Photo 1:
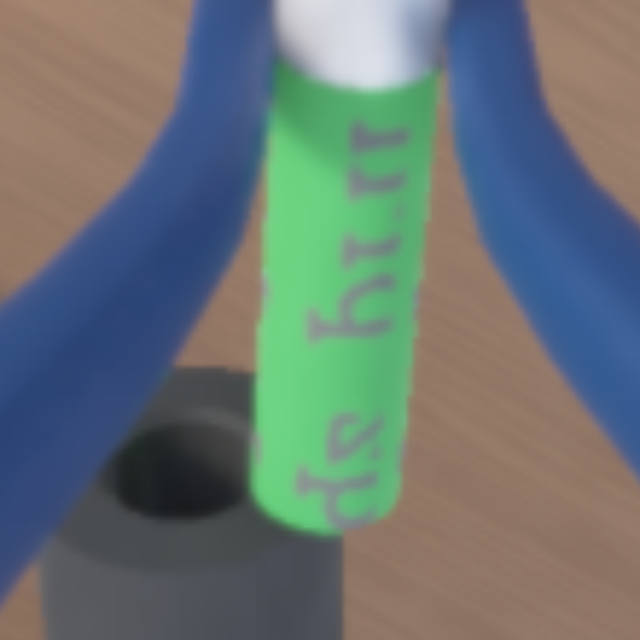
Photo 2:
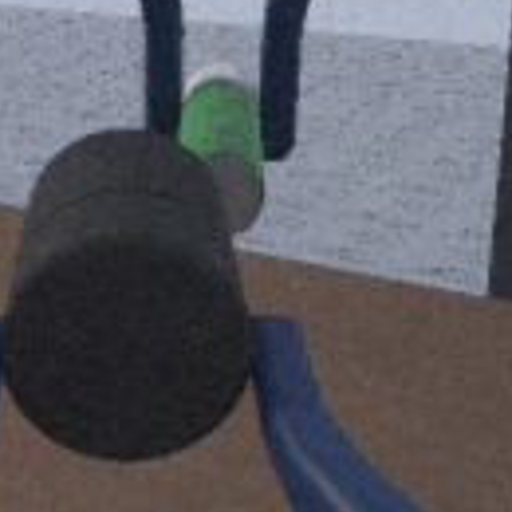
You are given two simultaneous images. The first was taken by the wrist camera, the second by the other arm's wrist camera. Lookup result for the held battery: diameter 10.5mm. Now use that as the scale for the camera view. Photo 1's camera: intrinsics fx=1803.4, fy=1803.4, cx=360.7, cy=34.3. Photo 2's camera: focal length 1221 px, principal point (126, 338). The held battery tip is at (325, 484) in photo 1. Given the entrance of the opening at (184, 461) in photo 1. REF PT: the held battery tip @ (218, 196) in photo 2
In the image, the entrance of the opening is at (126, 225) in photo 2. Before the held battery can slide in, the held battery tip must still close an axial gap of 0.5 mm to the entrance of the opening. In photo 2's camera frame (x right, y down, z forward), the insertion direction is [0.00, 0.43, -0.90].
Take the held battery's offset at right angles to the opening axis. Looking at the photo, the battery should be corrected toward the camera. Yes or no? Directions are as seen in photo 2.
No

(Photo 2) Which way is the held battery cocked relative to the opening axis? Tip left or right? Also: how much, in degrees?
Left, 4°

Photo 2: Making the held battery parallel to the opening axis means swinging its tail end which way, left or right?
Left

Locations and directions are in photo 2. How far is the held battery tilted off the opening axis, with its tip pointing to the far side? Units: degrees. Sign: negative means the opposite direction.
-1

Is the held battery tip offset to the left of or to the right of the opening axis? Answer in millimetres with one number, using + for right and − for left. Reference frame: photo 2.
10.6

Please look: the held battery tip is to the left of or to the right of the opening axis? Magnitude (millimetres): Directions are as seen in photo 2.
Right, 10.6 mm
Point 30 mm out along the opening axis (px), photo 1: (161, 99)
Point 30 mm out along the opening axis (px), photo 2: (126, 147)
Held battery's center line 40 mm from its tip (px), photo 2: (220, 105)
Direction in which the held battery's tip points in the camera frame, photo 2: [-0.08, 0.43, -0.90]
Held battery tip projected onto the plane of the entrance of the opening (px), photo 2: (218, 197)
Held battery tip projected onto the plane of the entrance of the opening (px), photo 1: (325, 490)
